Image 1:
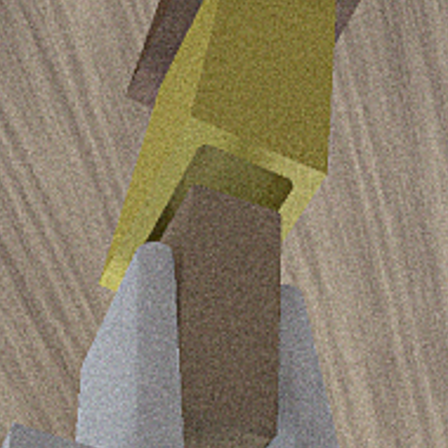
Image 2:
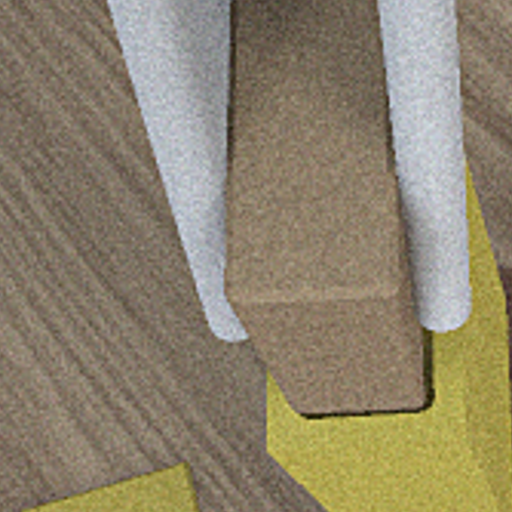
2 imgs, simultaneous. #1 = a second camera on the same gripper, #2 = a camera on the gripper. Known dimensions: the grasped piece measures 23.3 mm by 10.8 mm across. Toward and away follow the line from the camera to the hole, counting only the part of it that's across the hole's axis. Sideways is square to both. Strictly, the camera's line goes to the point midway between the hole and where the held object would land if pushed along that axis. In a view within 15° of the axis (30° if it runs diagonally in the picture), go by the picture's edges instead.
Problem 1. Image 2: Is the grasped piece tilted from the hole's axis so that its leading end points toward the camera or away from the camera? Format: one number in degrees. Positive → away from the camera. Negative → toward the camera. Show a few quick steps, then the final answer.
Leading end at (355, 276)
30 mm back along its center line: (309, 122)
If it were straight, that would be at (264, 104)
The difference has a component of 35.7 px toward the camera
At about 13.35 px/mm, that's 35.7 / 13.35 = 2.7 mm
Its back end leans asin(2.7 / 30) = 5° that way, so its leading end points away from the camera
So: 5

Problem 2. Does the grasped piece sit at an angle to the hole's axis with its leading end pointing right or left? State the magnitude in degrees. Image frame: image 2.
Left, 4°

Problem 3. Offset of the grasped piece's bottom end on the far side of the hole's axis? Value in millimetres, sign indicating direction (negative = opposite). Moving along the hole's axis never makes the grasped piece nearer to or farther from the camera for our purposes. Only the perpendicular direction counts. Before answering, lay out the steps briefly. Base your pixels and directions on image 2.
Image 2: leading end at (355, 276), hole at (363, 279)
Image 1: leading end at (198, 260), hole at (206, 233)
Let g be the gap along the axis, d the offset away from image 2's camera, and s the offset to the right in image 2
s ≈ -0.5 mm
In image 2 it looks 0.6 mm out along the axis: 0.41 g + 0.91 d = 0.6
In image 1 it looks 3.2 mm out along the axis: 0.66 g - 0.74 d - 0.14 s = 3.2
Solving: g = 3.6 mm, d = -1.0 mm
So: -1.0
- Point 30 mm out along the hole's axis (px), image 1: (164, 428)
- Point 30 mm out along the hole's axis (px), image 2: (278, 115)
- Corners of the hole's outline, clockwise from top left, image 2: (298, 158), (428, 146), (435, 411), (295, 420)
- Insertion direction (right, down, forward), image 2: [0.14, 0.37, 0.92]
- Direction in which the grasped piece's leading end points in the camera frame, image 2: [0.04, 0.33, 0.94]
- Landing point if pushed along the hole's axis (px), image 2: (363, 291)
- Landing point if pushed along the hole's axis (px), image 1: (202, 240)

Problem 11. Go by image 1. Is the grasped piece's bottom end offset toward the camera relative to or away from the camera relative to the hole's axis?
Away

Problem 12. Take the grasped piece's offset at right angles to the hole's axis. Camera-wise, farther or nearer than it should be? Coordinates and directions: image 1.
Farther
